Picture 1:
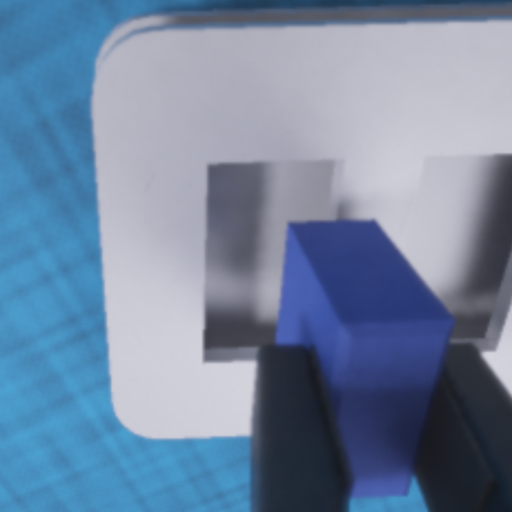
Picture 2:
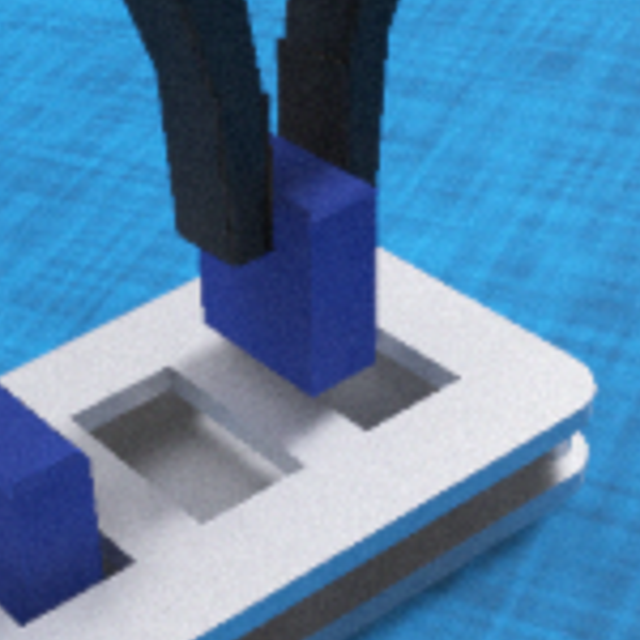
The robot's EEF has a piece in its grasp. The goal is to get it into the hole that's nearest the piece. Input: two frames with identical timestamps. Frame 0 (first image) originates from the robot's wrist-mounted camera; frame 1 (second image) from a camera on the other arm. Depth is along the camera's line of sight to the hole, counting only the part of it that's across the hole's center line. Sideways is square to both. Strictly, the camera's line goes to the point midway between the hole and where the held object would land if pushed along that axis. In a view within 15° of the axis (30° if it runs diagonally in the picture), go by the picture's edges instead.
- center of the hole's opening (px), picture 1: (267, 270)
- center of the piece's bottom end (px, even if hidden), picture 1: (318, 299)
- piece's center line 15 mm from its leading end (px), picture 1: (347, 357)
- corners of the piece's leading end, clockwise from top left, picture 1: (292, 226), (364, 223), (340, 363), (278, 366)
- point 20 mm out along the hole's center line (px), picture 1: (296, 344)
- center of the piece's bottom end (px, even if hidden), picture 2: (287, 348)
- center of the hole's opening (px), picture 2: (340, 356)
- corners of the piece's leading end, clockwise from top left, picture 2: (212, 329), (263, 303), (365, 368), (313, 397)
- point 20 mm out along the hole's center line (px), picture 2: (340, 232)
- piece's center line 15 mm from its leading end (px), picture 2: (285, 255)
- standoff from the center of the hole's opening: 3 mm
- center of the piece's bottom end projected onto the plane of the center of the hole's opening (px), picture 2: (287, 366)
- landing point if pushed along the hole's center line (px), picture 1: (313, 289)

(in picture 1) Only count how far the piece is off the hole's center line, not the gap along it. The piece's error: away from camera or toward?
Away from the camera.

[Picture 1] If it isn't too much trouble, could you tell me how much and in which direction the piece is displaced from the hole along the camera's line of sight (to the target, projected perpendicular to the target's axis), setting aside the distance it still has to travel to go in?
6 mm away from the camera
